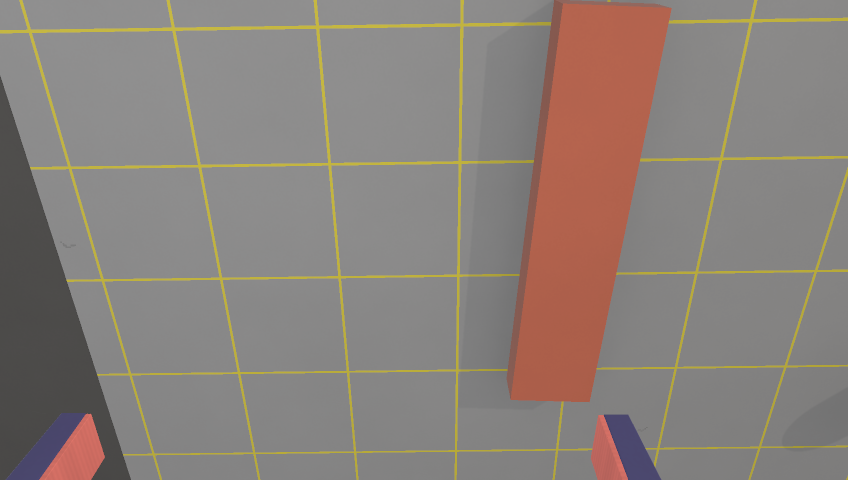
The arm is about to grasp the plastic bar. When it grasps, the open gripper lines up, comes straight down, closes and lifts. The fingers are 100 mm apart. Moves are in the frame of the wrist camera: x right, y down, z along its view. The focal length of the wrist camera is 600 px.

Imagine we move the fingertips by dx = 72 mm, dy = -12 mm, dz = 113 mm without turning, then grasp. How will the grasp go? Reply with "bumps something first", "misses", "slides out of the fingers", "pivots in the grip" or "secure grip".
secure grip
